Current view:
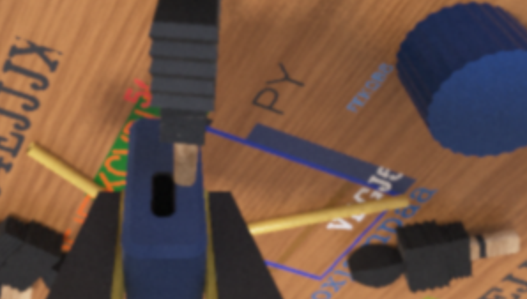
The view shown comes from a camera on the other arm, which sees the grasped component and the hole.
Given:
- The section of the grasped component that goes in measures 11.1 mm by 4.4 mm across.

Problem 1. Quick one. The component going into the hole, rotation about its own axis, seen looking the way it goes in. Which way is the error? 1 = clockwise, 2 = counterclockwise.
1
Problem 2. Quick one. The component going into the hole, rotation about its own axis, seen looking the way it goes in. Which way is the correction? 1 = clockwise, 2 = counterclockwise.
2
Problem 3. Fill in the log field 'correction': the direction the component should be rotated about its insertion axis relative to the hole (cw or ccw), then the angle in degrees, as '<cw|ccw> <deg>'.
ccw 7
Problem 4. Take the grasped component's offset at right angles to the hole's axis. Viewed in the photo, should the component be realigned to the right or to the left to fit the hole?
Left
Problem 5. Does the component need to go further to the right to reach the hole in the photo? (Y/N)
N
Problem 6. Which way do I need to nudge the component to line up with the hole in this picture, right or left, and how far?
Left, 4.9 mm
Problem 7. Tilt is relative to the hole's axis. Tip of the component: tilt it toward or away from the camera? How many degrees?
Away, 3°
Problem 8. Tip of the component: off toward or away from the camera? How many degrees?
Toward, 3°
